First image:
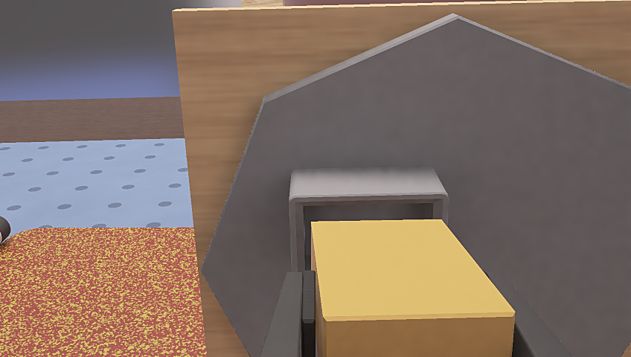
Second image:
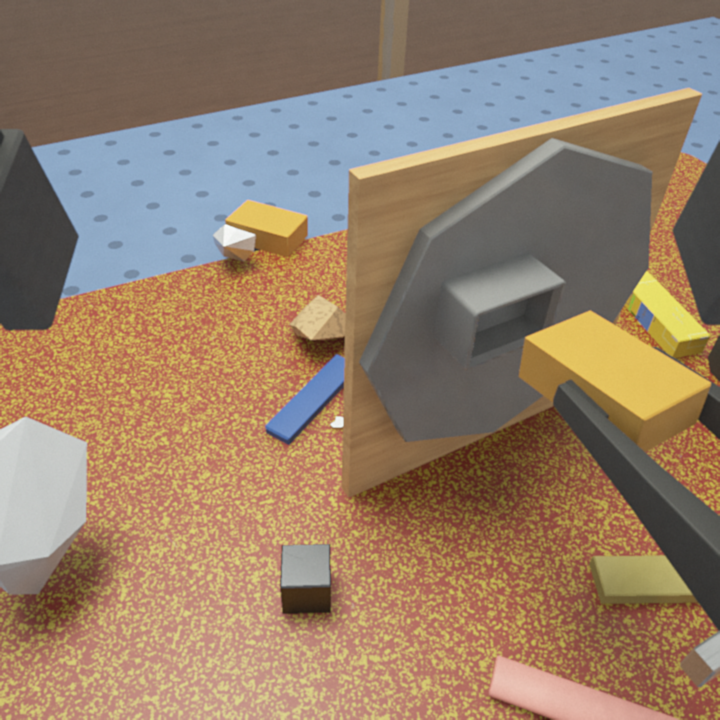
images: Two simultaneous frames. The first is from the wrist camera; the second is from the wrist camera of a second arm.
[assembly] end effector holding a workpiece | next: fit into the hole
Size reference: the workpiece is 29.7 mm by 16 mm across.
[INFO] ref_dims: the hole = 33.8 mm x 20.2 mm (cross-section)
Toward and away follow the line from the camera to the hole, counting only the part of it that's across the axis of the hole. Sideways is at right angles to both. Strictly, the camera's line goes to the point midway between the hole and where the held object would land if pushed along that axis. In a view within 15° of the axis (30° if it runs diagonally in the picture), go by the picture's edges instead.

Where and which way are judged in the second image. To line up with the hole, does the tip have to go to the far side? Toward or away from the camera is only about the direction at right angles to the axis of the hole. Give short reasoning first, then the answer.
The second image: tip at x=553, y=342, hole at x=515, y=326
The first image: tip at x=375, y=252, hole at x=368, y=242
Let g be the gap along the axis, d the offset away from the second image's camera, and s the offset downward in the second image
s ≈ -4.4 mm
In the second image it looks 12.9 mm out along the axis: 0.85 g + 0.53 d + 0.01 s = 12.9
In the first image it looks 1.1 mm across the axis (right is positive): 0.55 d - 0.84 s = 1.1
Solving: g = 18.2 mm, d = -4.7 mm
=> yes

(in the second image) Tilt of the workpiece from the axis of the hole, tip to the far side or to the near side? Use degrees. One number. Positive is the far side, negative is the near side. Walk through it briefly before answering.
Tip at x=553, y=342
30 mm back along its center line: x=623, y=389
If it were straight, that would be at x=618, y=399
The difference has a component of 2.1 px to the near side
At about 1.28 px/mm, that's 2.1 / 1.28 = 1.6 mm
Its tail end leans asin(1.6 / 30) = 3° that way, so its tip points to the far side
=> 3

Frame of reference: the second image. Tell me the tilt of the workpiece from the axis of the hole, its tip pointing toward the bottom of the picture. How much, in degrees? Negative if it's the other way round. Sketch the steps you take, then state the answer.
Tip at x=553, y=342
30 mm back along its center line: x=623, y=389
If it were straight, that would be at x=618, y=399
The difference has a component of 10.9 px toward the top of the picture
At about 3.31 px/mm, that's 10.9 / 3.31 = 3.3 mm
Its tail end leans asin(3.3 / 30) = 6° that way, so its tip points toward the bottom of the picture
=> 6
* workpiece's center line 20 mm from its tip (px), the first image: x=389, y=289
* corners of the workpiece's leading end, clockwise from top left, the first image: x=313, y=223, x=438, y=220, x=435, y=281, x=313, y=284
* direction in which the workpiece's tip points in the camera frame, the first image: [-0.05, -0.24, 0.97]
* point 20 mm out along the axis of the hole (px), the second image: x=552, y=359
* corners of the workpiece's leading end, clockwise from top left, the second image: x=525, y=337, x=587, y=311, x=579, y=347, x=518, y=374
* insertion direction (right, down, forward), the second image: [-0.49, -0.61, 0.63]
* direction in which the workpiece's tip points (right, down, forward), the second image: [-0.53, -0.50, 0.68]
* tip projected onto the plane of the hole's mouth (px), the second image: x=519, y=312
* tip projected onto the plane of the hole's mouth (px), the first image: x=368, y=219

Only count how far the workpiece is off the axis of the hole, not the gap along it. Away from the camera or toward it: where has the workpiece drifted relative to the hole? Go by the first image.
Toward it

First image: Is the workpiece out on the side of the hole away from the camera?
No
